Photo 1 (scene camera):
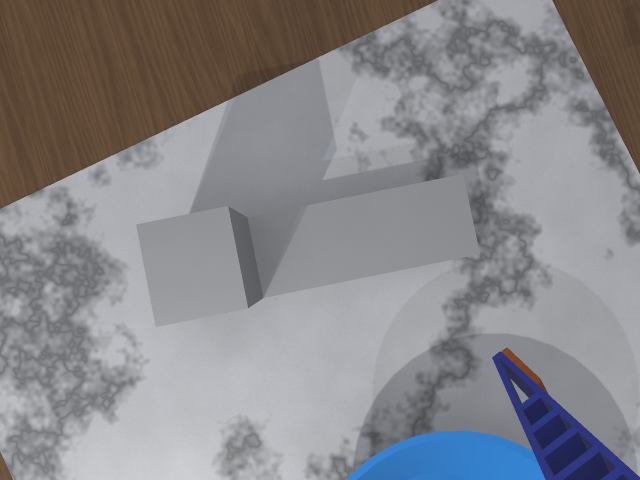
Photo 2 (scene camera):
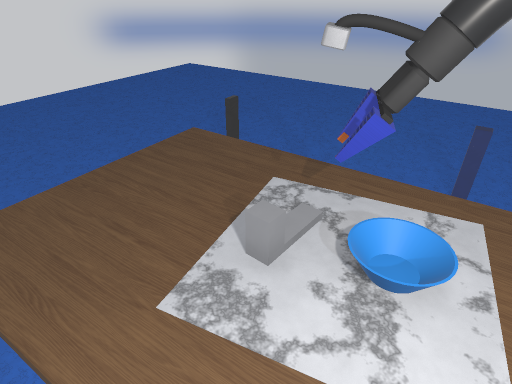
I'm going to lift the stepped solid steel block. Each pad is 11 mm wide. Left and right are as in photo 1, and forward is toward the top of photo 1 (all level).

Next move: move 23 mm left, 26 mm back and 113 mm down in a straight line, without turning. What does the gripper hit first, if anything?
The bowl
